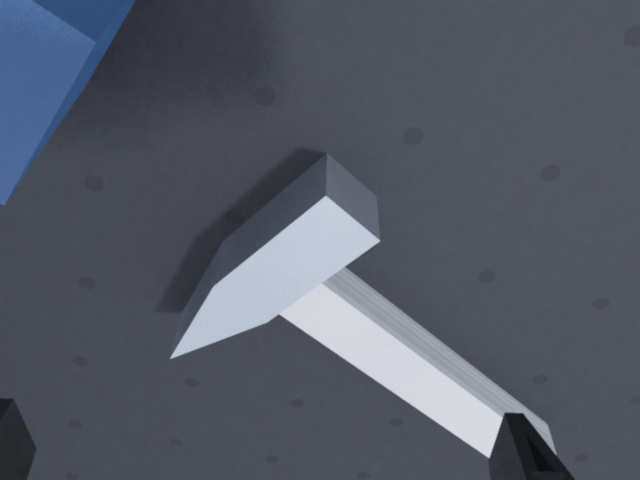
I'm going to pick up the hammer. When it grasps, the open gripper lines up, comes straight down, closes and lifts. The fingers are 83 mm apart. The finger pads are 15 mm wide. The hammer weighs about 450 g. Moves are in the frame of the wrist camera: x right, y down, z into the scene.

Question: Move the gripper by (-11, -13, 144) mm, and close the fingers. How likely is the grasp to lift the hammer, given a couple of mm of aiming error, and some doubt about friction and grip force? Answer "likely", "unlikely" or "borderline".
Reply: unlikely
